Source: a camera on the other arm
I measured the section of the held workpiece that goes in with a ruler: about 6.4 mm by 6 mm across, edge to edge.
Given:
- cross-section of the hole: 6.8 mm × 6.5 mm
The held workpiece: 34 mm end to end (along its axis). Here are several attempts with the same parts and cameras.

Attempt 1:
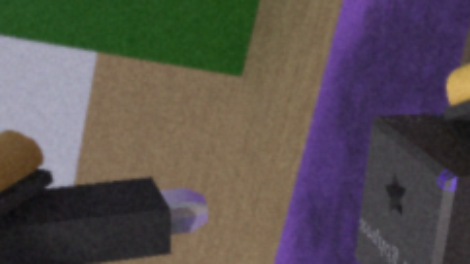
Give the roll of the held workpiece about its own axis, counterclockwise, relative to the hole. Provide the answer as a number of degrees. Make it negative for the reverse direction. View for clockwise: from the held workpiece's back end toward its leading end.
0
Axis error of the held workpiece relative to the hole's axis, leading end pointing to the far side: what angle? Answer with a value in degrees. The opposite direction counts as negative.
-1
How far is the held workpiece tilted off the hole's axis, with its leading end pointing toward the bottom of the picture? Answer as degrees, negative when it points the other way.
-3
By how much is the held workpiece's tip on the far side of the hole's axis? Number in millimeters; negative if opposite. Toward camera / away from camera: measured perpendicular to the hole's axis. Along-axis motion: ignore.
1.6
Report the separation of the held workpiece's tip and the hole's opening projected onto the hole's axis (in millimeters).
28.9 mm

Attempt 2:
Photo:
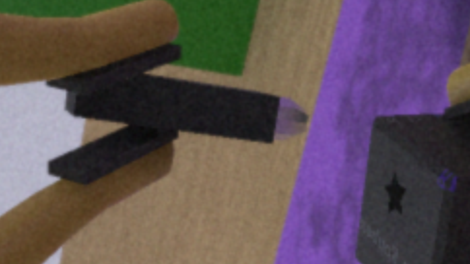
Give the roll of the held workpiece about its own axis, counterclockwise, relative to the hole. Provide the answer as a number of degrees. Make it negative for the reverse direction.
13
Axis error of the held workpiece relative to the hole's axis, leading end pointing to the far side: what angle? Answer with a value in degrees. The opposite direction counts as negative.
0
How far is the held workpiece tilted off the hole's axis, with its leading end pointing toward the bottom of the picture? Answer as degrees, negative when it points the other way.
10
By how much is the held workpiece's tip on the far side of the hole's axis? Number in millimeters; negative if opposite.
4.3
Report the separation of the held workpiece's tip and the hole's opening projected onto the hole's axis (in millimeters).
12.2 mm

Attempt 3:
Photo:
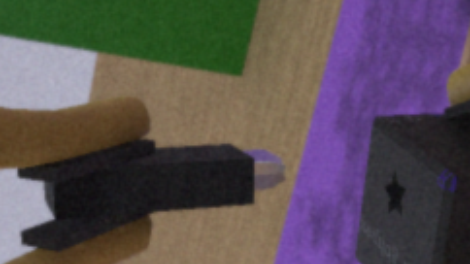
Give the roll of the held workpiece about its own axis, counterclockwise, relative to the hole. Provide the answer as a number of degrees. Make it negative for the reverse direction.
10
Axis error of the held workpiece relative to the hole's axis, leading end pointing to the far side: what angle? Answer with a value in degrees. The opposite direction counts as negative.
0
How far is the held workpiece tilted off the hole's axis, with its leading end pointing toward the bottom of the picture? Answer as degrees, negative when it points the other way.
0
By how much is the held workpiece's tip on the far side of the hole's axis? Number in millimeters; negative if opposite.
5.8
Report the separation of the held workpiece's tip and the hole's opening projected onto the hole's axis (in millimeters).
15.6 mm

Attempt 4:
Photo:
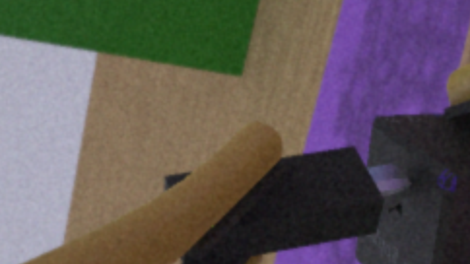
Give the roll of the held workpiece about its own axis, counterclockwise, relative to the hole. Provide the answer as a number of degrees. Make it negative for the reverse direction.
-21
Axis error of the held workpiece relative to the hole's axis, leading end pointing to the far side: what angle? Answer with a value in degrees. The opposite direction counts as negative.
-3
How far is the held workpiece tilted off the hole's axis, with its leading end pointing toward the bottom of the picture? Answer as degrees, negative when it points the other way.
-6
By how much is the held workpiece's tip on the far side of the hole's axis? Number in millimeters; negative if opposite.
-4.2
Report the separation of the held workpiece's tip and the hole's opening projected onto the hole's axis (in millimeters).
0.3 mm

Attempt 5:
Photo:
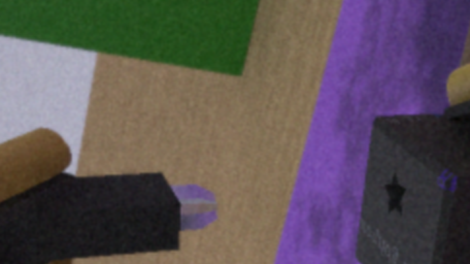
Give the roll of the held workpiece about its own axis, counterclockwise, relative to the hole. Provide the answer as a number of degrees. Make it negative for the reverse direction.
0
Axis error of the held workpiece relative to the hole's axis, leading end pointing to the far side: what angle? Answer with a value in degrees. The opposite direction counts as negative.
0
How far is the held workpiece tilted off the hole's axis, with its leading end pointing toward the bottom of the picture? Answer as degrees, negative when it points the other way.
0
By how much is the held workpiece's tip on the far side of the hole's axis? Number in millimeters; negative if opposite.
0.0
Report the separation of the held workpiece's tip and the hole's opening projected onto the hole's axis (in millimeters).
28.0 mm

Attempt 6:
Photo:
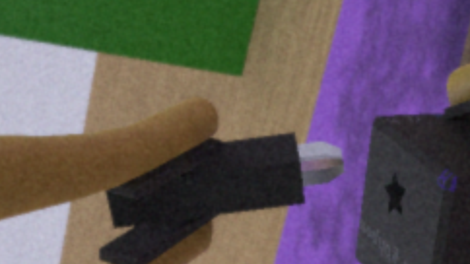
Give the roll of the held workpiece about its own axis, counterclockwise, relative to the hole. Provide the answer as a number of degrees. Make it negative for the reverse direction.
0
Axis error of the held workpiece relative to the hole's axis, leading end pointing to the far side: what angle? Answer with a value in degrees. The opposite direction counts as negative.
-20
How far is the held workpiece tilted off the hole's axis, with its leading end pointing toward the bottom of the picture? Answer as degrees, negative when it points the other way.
-4
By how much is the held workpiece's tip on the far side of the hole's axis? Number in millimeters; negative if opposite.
1.6
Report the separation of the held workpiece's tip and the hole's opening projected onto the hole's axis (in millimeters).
7.5 mm

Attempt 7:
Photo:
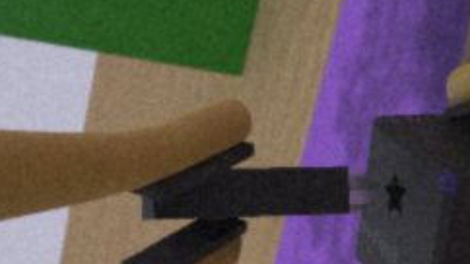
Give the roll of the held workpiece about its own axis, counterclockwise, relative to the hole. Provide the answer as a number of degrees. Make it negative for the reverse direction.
25
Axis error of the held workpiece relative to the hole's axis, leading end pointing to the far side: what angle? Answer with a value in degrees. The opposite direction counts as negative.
-3
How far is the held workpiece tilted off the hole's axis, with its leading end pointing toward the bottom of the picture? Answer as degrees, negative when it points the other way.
2
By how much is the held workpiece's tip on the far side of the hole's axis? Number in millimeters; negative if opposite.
1.6
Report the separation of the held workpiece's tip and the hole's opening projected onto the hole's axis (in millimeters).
2.4 mm

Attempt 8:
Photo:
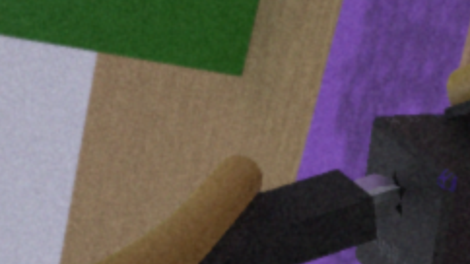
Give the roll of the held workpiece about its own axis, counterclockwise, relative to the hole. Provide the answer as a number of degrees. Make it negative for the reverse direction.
0
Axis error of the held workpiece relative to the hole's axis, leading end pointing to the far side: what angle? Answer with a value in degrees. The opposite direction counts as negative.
-2
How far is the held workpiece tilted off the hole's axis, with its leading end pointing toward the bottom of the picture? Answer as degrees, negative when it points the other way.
-13
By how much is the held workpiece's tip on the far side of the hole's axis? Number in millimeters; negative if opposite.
-1.1
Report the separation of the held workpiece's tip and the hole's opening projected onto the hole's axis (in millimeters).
0.5 mm
